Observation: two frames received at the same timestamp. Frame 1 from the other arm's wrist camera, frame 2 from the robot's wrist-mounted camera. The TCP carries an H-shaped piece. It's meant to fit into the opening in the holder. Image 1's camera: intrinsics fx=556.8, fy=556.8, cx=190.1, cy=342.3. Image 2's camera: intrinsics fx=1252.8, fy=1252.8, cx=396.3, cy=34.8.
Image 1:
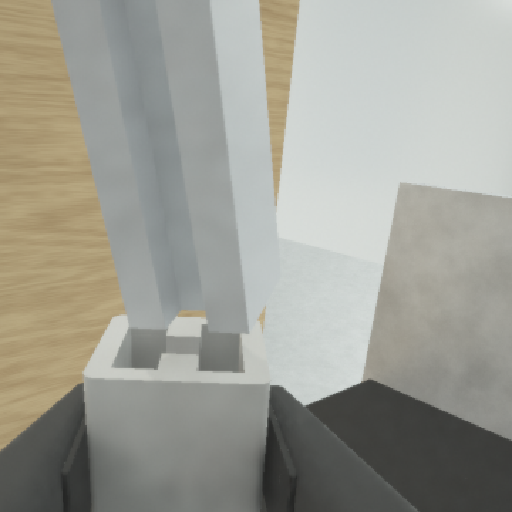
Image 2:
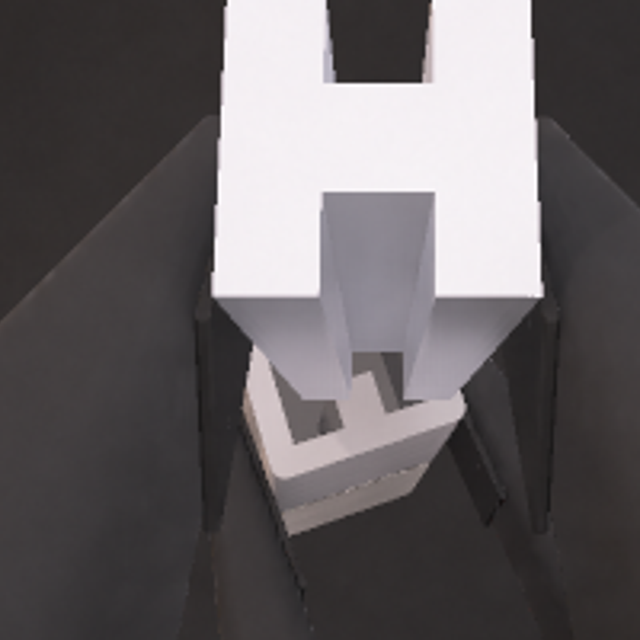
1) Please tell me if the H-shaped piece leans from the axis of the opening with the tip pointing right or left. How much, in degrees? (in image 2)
2.6° right
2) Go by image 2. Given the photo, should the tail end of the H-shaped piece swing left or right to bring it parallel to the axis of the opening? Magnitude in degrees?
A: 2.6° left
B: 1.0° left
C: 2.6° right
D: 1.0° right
C
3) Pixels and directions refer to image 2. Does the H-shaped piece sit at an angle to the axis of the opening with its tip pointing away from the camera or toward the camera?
Away
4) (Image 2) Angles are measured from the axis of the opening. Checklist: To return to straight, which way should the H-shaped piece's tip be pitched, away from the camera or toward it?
The tip should be pitched 12.2° toward the camera.
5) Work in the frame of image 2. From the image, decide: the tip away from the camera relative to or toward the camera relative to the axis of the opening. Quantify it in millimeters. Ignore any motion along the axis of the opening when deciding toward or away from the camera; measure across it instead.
3 mm away
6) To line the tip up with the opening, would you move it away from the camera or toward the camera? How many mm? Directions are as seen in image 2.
3 mm toward
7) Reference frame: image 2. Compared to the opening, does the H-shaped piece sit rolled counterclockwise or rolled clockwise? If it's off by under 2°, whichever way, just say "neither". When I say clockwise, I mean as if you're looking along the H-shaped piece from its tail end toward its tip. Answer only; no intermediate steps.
Clockwise
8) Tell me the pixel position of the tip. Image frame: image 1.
[208, 300]
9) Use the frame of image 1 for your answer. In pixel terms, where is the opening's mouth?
[181, 344]
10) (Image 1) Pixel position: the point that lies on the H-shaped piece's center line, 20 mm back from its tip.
[192, 196]
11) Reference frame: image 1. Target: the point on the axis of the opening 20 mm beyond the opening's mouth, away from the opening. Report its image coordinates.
[182, 243]
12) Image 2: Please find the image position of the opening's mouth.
[341, 350]
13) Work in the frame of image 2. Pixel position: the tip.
[377, 325]
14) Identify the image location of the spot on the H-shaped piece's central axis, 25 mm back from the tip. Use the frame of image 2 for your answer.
[377, 303]
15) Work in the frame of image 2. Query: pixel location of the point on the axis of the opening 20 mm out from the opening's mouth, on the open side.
[353, 311]
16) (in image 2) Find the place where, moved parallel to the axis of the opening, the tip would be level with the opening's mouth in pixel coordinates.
[371, 342]
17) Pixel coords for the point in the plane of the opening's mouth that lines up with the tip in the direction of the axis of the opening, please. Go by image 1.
[207, 345]
